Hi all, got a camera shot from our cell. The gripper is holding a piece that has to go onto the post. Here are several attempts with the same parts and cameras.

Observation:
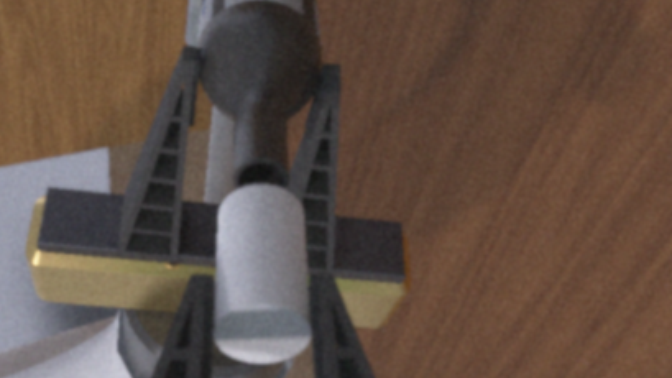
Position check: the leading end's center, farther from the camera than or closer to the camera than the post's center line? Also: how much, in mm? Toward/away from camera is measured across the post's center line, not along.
0.0 mm

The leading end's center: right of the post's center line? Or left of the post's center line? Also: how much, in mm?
0.0 mm

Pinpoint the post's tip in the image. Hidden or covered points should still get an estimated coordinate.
[260, 180]

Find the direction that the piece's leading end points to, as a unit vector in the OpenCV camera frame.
[-0.02, -0.74, 0.67]

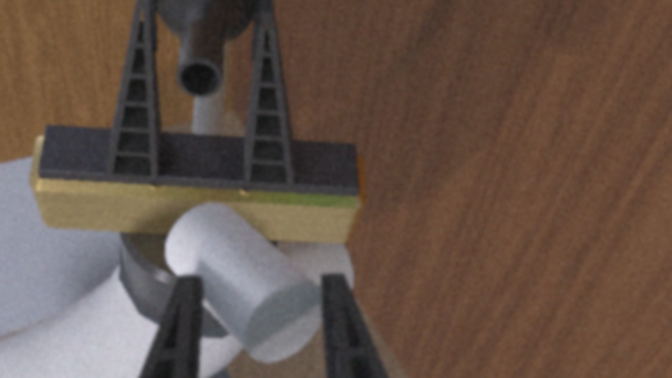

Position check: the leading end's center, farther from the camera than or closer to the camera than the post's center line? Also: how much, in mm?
5.1 mm closer

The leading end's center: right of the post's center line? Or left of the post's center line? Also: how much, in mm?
3.3 mm right

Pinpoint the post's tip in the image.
[199, 79]

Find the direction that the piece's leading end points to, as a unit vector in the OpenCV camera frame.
[-0.54, -0.50, 0.68]

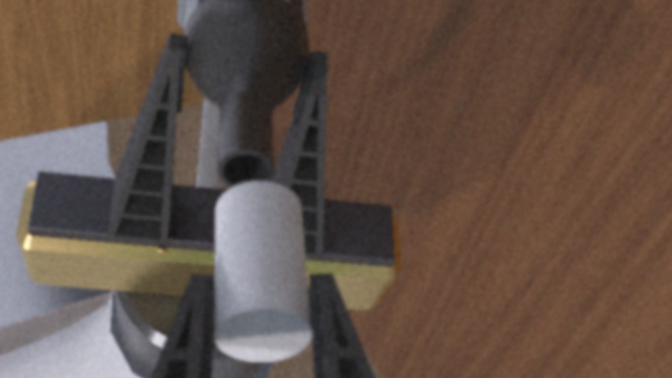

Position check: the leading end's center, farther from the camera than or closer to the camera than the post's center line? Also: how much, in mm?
1.1 mm closer

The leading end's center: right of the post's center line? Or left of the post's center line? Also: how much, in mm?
2.6 mm right

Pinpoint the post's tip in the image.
[245, 171]

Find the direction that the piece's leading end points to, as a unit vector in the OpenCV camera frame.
[-0.04, -0.78, 0.62]

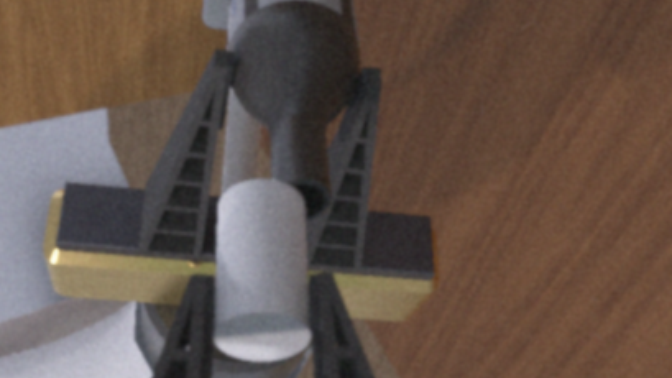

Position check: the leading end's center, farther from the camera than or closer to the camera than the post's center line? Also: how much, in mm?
0.5 mm farther

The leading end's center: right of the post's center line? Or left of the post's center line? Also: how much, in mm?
7.9 mm left

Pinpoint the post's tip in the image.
[301, 201]

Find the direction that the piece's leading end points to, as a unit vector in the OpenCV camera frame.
[-0.01, -0.81, 0.58]

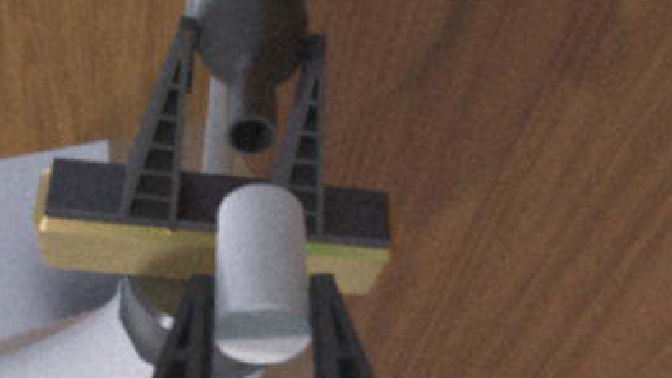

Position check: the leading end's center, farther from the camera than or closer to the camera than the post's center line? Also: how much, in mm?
3.5 mm closer

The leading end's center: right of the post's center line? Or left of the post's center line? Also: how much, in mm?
2.0 mm right

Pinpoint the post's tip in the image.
[251, 136]

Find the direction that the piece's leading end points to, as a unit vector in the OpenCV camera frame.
[-0.02, -0.74, 0.67]

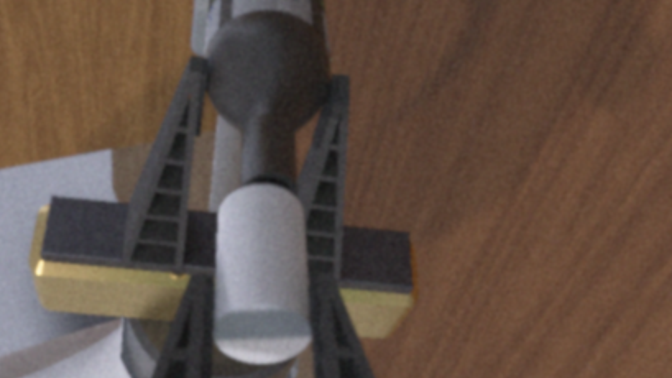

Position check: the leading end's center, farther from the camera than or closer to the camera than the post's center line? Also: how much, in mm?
0.1 mm farther

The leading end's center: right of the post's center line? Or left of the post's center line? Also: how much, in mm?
1.6 mm left

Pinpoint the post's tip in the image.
[269, 195]

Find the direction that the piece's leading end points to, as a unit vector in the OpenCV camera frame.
[-0.02, -0.74, 0.67]

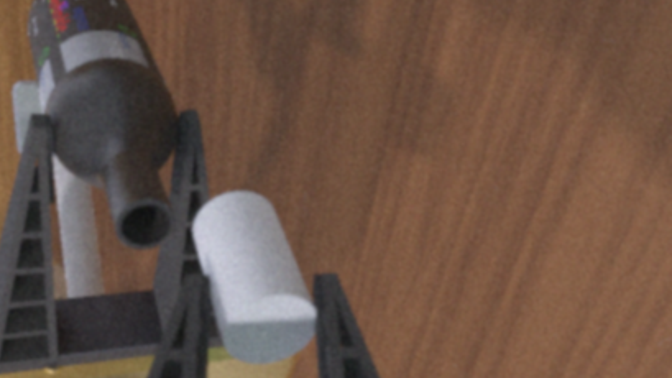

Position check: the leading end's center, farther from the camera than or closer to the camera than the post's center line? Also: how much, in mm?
6.3 mm farther

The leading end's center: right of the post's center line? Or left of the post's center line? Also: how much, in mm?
16.3 mm right

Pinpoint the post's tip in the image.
[145, 225]

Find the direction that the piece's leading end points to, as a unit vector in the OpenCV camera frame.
[-0.25, -0.65, 0.72]

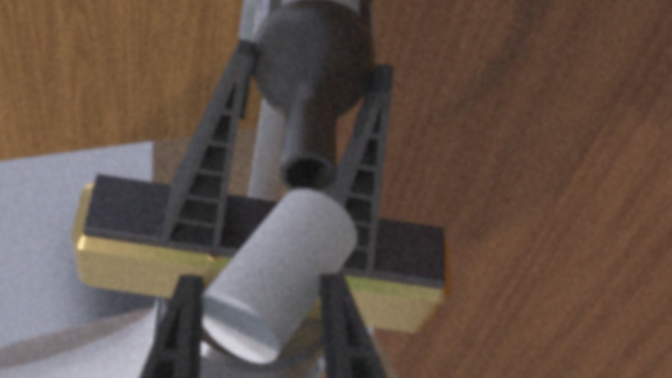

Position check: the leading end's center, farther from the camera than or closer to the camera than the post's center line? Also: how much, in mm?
0.8 mm closer

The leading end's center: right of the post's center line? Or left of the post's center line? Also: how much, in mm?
2.5 mm right

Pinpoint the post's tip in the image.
[308, 176]

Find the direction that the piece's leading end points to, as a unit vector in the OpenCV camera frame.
[0.51, -0.65, 0.56]
